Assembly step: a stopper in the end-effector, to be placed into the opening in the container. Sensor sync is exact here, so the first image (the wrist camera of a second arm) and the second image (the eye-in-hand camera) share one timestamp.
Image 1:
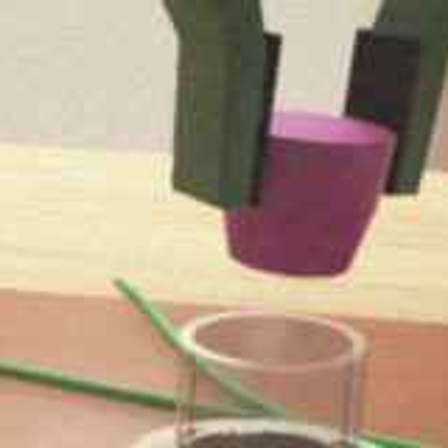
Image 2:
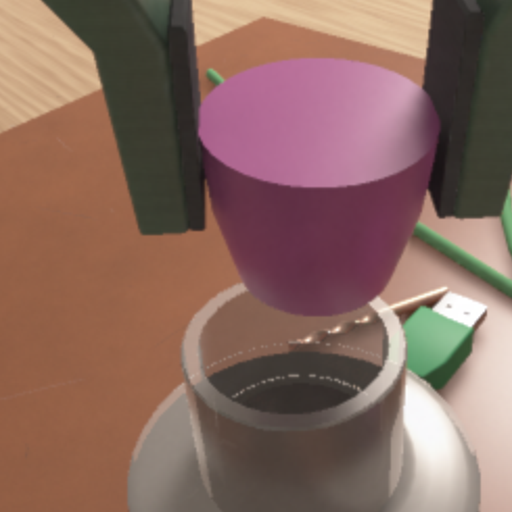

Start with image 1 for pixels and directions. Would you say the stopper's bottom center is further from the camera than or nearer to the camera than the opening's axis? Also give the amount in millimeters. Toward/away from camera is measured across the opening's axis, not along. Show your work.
Image 1: bottom at x=288, y=259, opening at x=272, y=337
Image 2: bottom at x=314, y=260, opening at x=292, y=340
Let g be the gap along the axis, d the offset away from image 1's camera, and s the offset to the right in image 1
s ≈ 2.3 mm
In image 1 it looks 15.9 mm out along the axis: 0.95 g + 0.31 d = 15.9
In image 2 it looks 4.3 mm across the axis (right is positive): 0.64 d + 0.77 s = 4.3
Solving: g = 15.4 mm, d = 4.0 mm
Answer: further, 4.0 mm
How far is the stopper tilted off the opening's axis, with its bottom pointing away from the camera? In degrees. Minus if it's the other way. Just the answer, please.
+2
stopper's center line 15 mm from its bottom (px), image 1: x=299, y=185
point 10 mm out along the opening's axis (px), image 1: x=274, y=290
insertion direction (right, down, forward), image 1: [-0.01, 0.95, 0.30]
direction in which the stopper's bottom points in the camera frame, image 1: [-0.08, 0.93, 0.35]
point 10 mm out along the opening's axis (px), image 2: x=289, y=295
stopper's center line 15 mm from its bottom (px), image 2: x=316, y=184
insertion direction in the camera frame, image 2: [0.08, 0.82, 0.56]
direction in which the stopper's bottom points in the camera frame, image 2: [0.03, 0.78, 0.63]
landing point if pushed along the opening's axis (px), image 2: x=317, y=332
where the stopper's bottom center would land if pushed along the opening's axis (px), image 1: x=283, y=332
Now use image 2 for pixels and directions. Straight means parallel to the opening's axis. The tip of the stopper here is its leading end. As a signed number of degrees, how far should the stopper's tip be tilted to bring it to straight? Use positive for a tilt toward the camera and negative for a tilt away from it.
+5°
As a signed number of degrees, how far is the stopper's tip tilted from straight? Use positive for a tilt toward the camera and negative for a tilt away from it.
-5°
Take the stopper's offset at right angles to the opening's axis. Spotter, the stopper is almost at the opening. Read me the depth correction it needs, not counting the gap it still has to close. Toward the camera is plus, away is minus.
+1.7 mm
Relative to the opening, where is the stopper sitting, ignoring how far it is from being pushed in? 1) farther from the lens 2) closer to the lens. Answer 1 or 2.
1
